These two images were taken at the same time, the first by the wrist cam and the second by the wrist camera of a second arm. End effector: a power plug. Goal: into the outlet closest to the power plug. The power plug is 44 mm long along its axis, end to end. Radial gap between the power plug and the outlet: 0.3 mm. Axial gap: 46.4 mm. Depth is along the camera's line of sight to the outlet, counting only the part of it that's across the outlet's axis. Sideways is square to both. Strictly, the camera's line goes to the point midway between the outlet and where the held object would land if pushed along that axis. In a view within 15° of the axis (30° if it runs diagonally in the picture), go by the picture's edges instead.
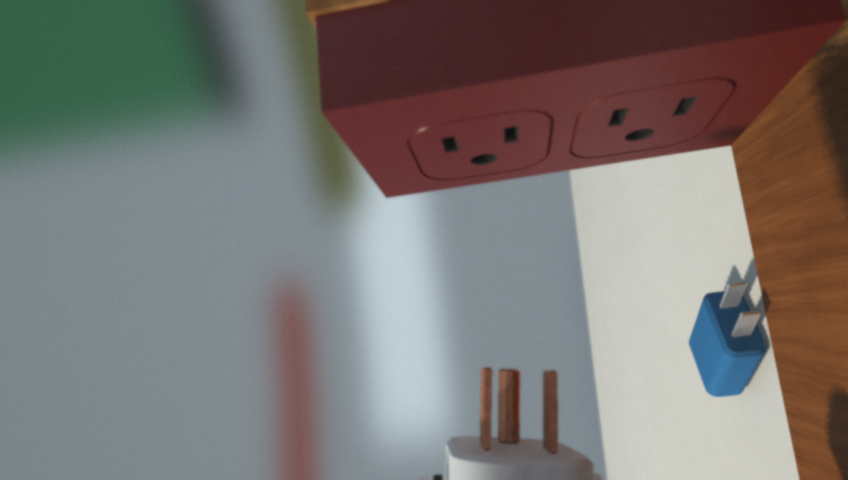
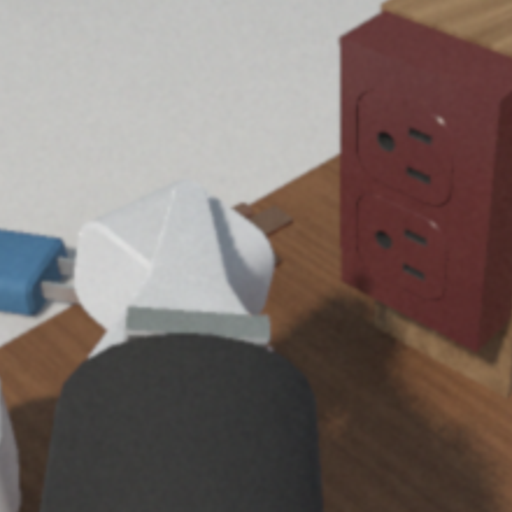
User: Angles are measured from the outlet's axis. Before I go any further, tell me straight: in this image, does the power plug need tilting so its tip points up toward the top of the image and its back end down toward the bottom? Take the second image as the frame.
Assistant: Yes

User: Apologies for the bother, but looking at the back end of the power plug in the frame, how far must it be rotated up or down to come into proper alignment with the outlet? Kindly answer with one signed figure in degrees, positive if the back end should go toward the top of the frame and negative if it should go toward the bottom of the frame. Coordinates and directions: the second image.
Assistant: -6°

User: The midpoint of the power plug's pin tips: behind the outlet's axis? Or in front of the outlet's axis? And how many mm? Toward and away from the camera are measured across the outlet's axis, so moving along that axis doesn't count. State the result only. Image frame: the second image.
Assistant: Behind, 5.4 mm

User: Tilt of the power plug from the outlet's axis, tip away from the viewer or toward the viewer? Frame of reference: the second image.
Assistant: Away

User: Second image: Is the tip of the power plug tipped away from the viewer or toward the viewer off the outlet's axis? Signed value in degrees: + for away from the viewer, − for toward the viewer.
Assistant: 6

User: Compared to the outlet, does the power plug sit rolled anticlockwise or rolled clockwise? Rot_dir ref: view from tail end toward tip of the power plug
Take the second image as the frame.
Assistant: Clockwise

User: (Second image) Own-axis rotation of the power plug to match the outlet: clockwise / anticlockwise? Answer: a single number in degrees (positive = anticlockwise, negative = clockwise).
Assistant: 10

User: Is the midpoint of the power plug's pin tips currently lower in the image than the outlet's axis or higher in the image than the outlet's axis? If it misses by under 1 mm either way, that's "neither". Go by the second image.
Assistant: Higher
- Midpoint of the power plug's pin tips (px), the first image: (513, 368)
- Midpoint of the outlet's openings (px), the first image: (482, 149)
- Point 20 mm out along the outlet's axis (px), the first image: (494, 238)
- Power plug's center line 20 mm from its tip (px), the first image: (513, 470)
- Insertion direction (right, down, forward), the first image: [-0.10, -0.96, 0.25]
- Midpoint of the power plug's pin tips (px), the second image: (264, 222)
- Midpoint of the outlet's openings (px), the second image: (403, 149)
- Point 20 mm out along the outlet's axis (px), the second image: (357, 184)
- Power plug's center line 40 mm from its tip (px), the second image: (139, 289)
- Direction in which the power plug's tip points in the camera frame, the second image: [0.60, -0.33, 0.73]
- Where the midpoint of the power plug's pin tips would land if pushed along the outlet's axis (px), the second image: (379, 139)
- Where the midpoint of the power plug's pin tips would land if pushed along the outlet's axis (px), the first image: (485, 162)

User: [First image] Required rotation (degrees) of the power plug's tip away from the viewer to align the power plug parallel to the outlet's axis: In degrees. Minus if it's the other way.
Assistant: 0
